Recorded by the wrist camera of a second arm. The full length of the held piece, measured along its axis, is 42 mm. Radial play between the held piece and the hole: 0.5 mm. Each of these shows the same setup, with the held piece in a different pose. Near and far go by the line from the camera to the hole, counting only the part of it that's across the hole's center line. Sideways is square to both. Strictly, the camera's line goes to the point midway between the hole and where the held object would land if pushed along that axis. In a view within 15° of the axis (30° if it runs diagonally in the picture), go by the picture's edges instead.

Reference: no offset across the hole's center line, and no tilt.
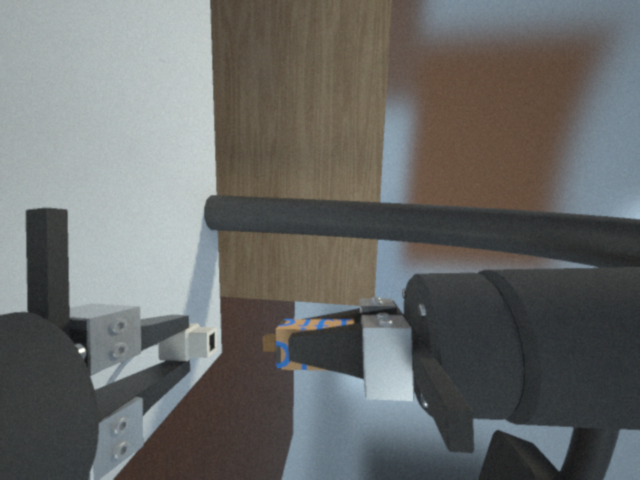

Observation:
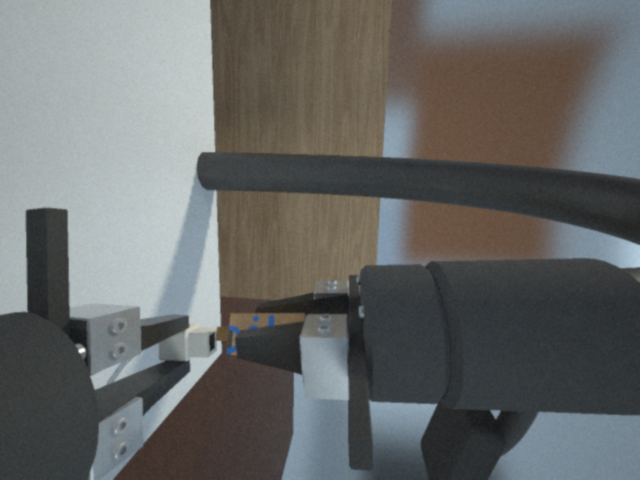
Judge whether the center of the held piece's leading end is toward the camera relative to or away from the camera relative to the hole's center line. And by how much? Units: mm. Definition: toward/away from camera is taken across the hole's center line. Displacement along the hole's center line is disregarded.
2 mm toward
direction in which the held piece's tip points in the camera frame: [-1.00, 0.01, 0.04]

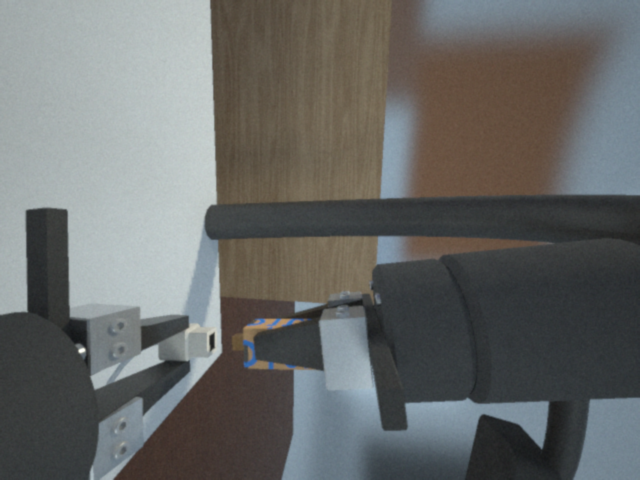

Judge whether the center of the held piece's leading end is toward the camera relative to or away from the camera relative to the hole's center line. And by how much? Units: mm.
0 mm
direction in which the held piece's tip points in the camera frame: [-0.99, 0.03, 0.12]

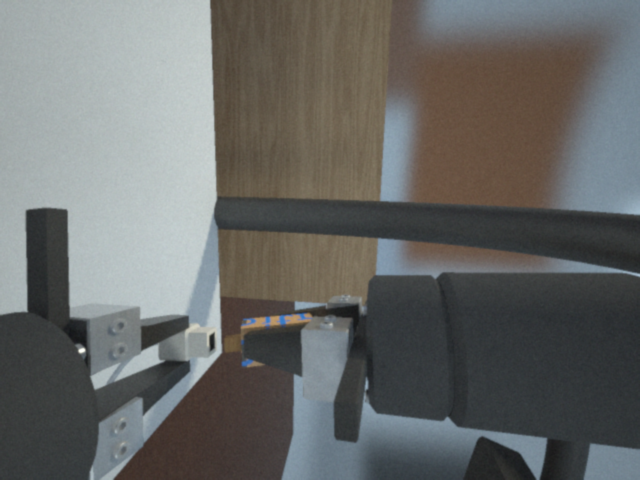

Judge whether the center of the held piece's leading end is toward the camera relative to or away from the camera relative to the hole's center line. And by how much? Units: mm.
1 mm toward
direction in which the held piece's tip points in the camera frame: [-0.98, 0.04, -0.21]

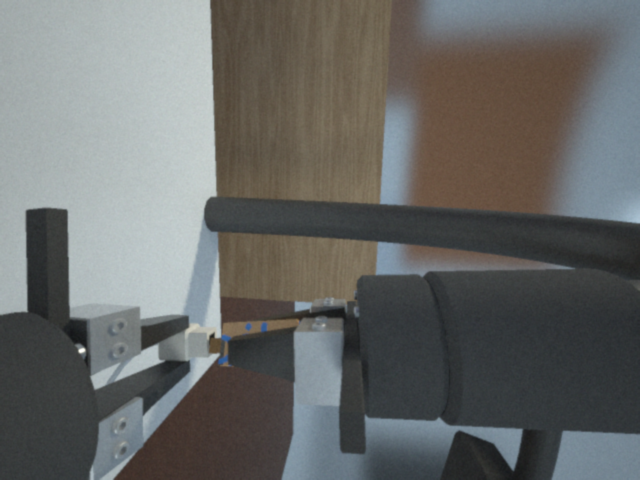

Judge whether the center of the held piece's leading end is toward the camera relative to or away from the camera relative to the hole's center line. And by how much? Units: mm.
3 mm toward
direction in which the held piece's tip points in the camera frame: [-0.99, 0.08, 0.09]
